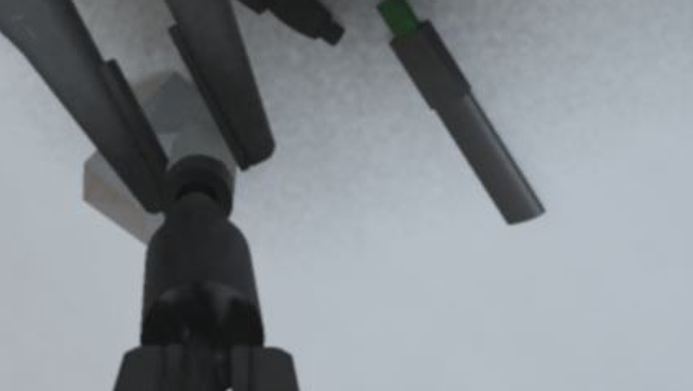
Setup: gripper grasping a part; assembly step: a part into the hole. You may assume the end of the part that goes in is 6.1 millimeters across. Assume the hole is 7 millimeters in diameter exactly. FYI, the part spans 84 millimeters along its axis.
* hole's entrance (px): (196, 202)
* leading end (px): (195, 209)
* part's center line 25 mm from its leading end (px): (198, 266)
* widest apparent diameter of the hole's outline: 43 px
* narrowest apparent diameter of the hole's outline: 39 px
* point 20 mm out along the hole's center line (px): (187, 254)
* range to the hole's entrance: 18.9 cm
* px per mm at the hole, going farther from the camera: 5.7
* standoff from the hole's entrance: 0.3 cm
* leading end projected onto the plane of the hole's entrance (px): (196, 202)
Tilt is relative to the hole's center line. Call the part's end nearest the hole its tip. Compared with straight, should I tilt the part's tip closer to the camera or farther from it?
Closer to the camera.
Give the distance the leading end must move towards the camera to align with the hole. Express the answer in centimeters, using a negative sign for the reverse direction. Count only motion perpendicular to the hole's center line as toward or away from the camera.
0.0
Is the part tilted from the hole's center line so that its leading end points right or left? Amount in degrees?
4 degrees left
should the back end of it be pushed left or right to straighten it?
left
